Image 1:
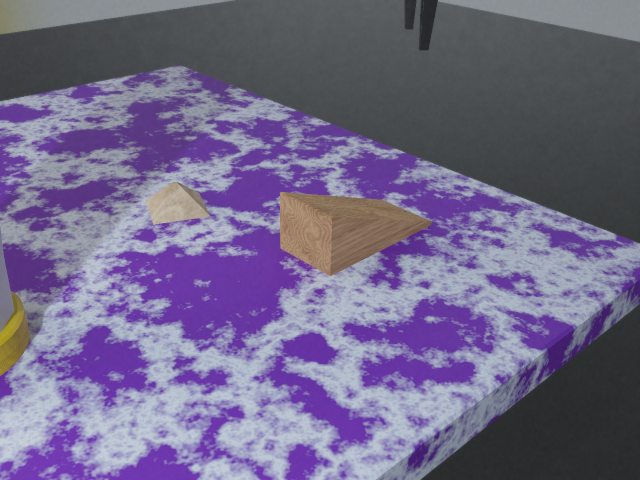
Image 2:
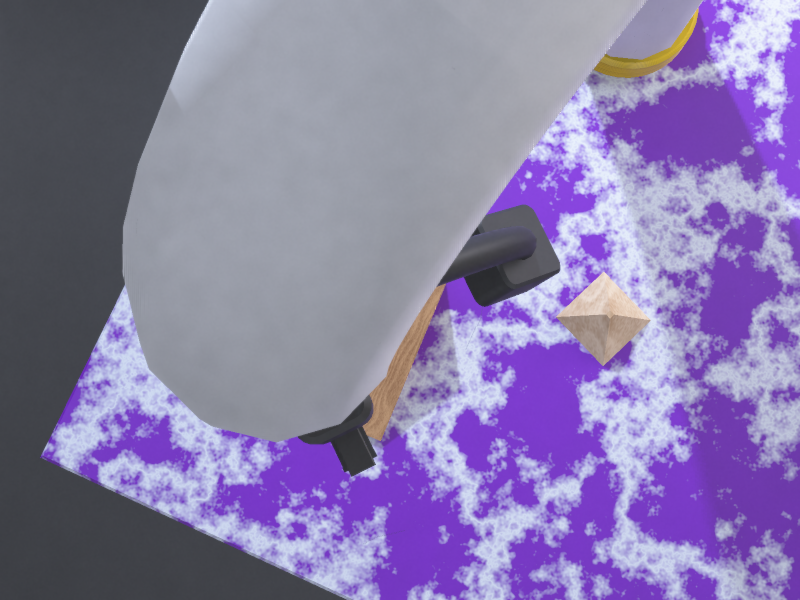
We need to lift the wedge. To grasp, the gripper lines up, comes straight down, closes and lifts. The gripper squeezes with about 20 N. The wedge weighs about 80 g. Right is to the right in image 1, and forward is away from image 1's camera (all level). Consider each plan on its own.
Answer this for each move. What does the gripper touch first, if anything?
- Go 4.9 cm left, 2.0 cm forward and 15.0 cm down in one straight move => The wedge
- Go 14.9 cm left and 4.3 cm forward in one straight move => Nothing
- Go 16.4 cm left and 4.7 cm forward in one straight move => Nothing
